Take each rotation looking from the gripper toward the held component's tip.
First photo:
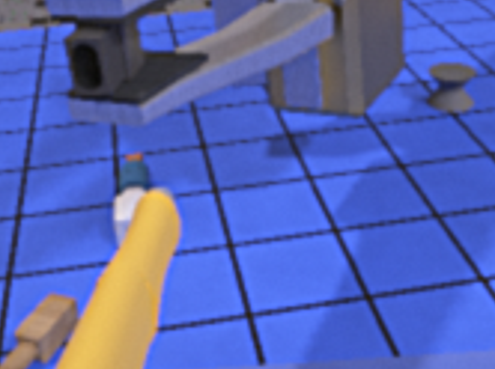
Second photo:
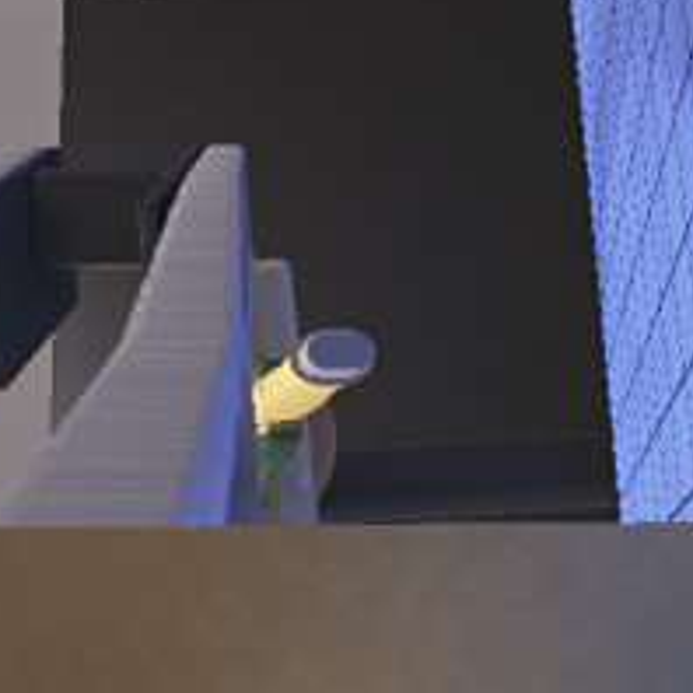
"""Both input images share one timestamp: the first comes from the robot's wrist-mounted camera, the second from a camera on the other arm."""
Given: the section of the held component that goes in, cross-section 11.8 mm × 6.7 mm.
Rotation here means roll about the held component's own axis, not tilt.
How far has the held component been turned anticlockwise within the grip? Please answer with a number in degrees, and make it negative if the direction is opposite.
6
